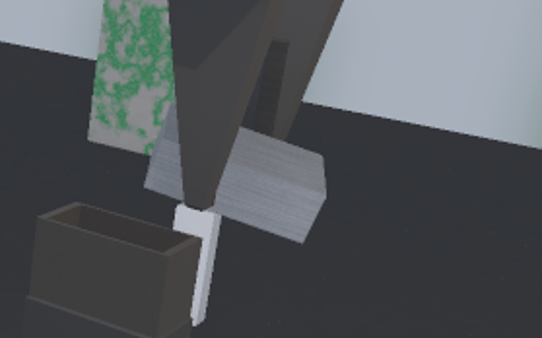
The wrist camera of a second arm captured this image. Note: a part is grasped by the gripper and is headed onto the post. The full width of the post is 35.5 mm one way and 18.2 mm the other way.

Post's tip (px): (119, 227)
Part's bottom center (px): (224, 194)
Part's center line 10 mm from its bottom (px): (239, 160)
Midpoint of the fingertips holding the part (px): (230, 188)
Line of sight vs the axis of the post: 71.7°
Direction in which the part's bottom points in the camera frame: [-0.27, 0.80, 0.53]
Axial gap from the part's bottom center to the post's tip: 6 mm
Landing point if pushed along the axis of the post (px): (220, 219)
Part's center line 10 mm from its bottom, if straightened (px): (230, 156)
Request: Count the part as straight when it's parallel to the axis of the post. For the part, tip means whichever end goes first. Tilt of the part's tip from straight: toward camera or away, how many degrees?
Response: Away, 10.6°
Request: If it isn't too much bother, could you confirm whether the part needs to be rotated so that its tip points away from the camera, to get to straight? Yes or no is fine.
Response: No
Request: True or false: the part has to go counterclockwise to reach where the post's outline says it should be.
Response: False.
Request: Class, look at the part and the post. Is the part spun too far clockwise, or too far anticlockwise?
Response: anticlockwise
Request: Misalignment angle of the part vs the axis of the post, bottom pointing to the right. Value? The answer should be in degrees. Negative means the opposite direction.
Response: -12.6
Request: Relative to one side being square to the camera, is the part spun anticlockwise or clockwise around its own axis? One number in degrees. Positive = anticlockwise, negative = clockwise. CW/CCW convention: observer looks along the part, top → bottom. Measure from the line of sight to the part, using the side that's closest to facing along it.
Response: 8.2
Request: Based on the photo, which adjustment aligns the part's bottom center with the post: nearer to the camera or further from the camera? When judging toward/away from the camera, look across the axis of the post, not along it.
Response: Nearer
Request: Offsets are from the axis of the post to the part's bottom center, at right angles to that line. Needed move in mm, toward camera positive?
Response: 18 mm
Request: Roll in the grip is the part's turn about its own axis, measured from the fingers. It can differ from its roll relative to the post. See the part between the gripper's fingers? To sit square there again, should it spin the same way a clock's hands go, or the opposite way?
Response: It should spin the same way as a clock's hands, by 25.3°.
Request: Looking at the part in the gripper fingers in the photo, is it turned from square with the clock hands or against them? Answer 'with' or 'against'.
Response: against
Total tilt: 16.4°
